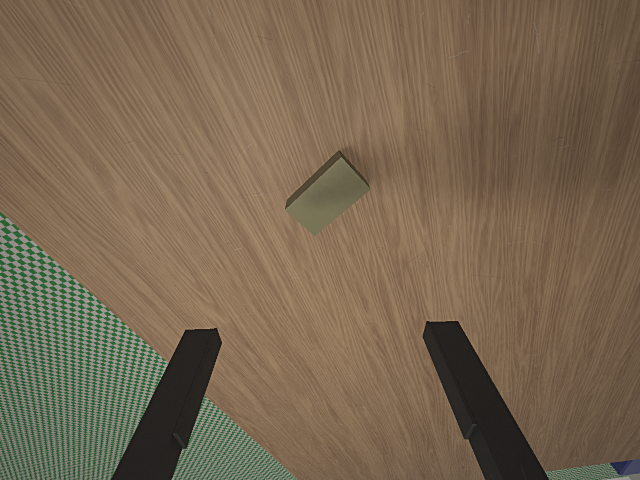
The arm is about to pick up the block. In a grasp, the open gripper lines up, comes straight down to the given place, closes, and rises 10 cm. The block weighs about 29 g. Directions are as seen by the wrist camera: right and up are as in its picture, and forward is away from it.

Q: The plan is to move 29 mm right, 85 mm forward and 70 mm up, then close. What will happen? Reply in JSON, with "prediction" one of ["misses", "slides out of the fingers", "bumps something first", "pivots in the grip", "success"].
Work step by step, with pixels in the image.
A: Open fingertips: (304, 195) and (418, 191)
Their height above the table: 15 mm
Way in: a finger hits the block at (304, 201).
Answer: {"prediction": "bumps something first"}
